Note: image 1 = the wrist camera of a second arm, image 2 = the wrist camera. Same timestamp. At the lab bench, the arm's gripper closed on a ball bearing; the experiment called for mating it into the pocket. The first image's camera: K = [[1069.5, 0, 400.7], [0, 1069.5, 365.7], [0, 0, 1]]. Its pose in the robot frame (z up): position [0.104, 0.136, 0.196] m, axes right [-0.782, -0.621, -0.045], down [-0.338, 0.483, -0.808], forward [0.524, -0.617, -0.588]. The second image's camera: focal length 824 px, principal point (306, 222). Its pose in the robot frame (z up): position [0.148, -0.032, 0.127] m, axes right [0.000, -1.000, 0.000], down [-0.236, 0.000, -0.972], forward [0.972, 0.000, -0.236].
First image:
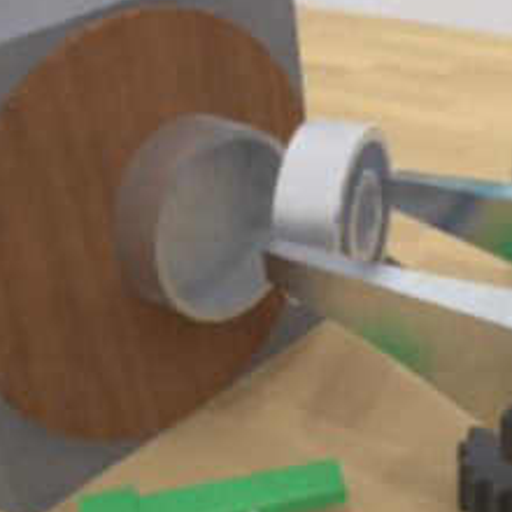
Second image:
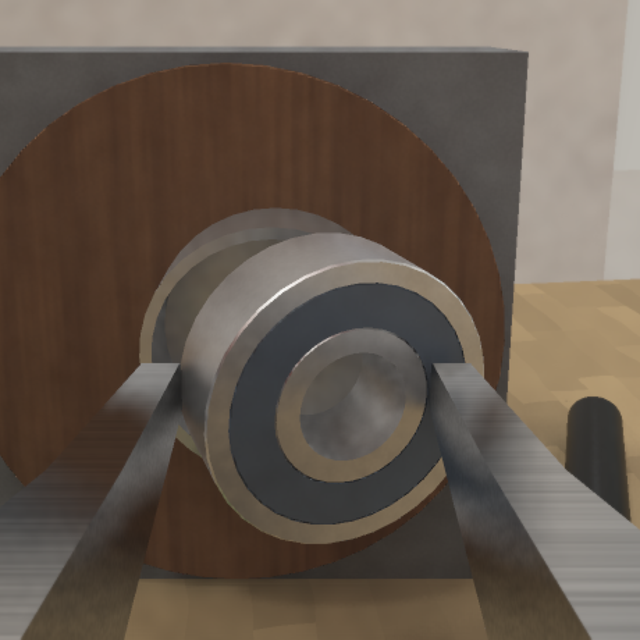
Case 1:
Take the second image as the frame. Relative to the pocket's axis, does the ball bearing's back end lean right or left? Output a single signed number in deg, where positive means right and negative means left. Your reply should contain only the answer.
22
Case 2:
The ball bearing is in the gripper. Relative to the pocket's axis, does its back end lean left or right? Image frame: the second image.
right
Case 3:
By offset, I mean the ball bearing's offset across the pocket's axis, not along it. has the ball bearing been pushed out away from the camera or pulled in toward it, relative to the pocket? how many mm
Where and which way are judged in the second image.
pulled in toward the camera, 7.2 mm
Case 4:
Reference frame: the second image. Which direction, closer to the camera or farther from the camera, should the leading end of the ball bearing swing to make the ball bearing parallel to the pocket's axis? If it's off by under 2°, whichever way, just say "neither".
neither
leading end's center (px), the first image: (308, 212)
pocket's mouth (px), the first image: (233, 227)
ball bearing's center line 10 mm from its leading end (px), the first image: (345, 216)
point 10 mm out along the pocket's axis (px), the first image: (260, 237)
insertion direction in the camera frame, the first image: [-0.78, -0.34, 0.52]
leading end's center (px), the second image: (315, 366)
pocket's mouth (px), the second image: (273, 357)
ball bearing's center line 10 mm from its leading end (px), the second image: (339, 391)
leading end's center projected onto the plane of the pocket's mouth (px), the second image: (313, 323)
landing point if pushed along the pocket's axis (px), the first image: (250, 191)
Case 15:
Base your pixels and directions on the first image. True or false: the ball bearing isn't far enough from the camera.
False
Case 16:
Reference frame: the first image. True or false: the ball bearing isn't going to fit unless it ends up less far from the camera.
True
